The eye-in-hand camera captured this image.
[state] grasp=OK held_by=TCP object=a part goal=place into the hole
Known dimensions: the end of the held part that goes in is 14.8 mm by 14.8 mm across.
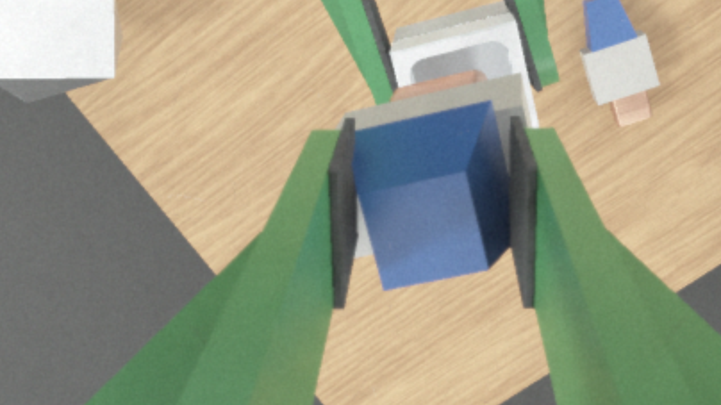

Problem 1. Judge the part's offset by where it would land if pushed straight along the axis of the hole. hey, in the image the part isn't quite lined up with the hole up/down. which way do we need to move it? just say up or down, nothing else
up

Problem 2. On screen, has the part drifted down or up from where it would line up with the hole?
Down

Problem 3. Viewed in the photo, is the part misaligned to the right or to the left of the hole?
Left

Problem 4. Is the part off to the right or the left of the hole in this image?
The left

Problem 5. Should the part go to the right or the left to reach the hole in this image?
The right

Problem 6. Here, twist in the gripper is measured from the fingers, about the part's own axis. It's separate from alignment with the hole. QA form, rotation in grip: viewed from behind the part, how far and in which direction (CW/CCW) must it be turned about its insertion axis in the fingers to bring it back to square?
13° CW

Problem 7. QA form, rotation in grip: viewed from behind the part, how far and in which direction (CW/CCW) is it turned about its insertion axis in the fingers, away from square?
13° CCW

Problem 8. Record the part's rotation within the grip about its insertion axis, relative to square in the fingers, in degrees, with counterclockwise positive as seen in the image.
+13°

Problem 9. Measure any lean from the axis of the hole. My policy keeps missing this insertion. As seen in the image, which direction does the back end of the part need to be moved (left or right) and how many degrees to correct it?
Right, 4 degrees

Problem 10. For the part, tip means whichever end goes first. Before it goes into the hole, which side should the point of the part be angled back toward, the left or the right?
It should be angled back toward the left.

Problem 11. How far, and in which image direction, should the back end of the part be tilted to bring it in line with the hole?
4° to the right
